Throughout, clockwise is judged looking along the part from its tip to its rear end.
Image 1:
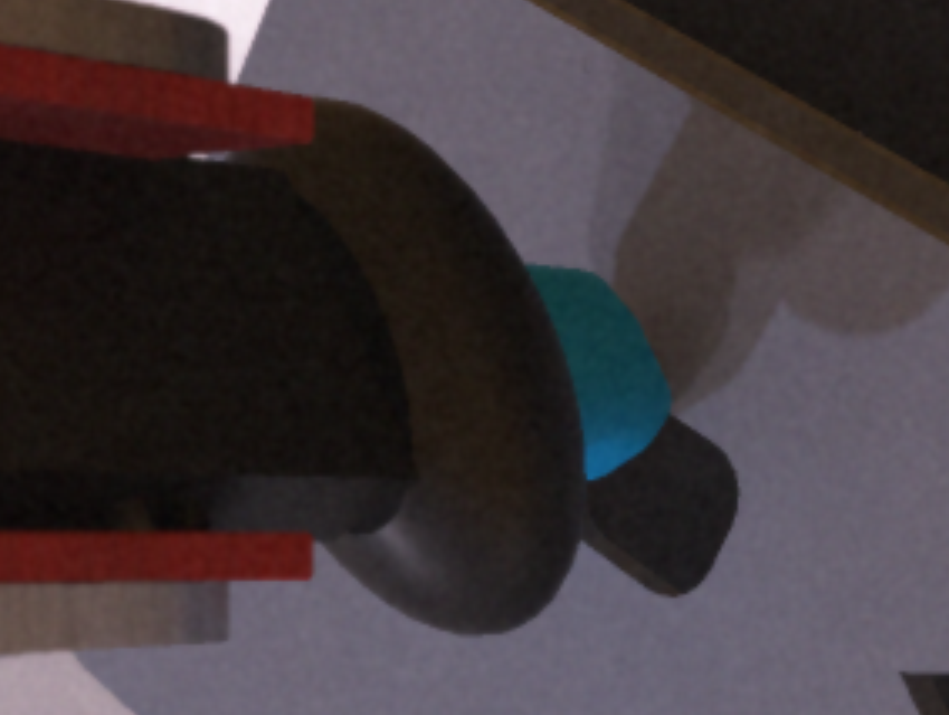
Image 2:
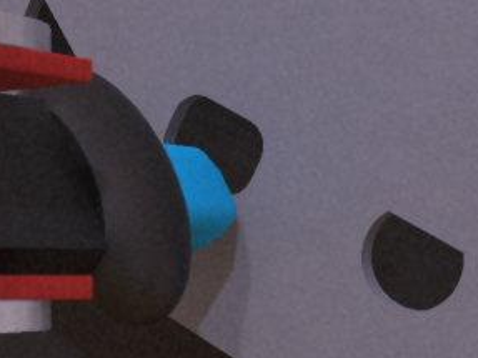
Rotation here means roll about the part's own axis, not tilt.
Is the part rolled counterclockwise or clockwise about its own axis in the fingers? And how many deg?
Clockwise, 28.8°
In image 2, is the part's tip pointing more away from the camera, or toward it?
Away
